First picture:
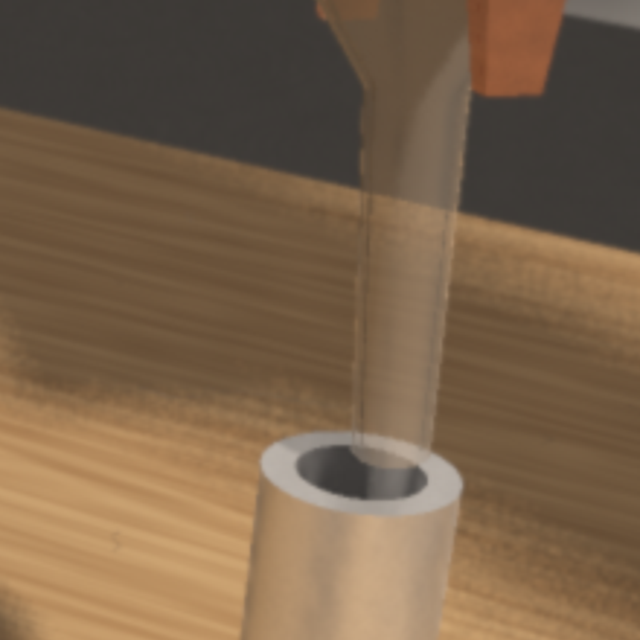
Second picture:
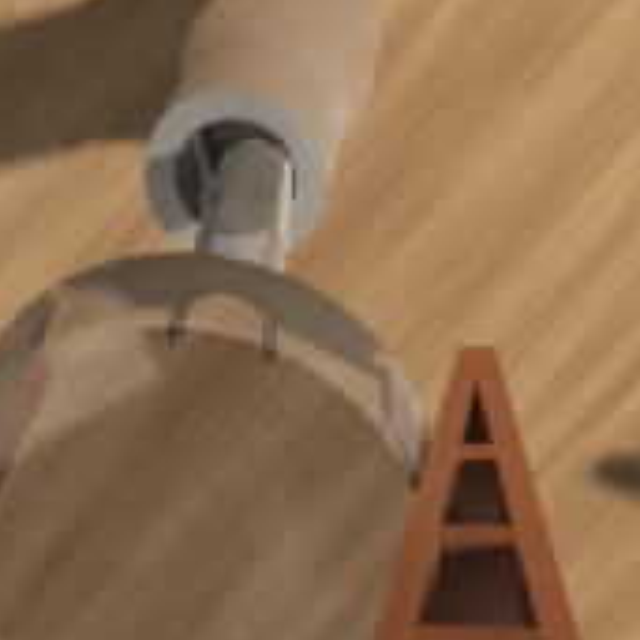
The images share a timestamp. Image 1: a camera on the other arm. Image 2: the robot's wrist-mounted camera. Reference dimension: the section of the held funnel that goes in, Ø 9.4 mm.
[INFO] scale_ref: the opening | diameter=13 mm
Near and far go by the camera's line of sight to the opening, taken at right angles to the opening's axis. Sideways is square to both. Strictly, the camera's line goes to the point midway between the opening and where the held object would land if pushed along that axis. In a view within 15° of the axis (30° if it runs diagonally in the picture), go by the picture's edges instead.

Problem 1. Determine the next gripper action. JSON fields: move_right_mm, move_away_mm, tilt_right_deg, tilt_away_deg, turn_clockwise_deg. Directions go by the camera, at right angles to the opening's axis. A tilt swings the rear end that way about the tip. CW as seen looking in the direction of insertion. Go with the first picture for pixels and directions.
{"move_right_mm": -2.5, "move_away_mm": 1.9, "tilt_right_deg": 4, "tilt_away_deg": 3, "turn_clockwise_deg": 0}
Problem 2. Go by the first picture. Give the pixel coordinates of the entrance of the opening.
(361,472)
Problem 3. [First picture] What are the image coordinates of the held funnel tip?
(390,451)
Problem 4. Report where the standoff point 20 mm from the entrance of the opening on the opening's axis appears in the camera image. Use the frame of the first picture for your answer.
(388,278)
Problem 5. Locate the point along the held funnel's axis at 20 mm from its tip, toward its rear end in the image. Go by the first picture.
(404,255)
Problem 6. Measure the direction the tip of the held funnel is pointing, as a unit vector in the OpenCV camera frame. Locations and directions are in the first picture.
[-0.02, 0.88, 0.48]
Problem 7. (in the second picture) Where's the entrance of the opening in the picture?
(234,178)
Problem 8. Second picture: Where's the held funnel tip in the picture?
(256,173)
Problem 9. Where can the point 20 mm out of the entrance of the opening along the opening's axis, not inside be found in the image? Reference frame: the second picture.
(209,243)
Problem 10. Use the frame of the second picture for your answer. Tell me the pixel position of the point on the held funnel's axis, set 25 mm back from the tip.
(233,279)
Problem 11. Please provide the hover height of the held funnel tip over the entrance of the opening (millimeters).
3
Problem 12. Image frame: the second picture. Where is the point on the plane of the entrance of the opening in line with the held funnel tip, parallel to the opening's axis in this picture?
(259,163)
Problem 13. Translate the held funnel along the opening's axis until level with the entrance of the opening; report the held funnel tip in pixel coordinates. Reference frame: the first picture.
(385,483)
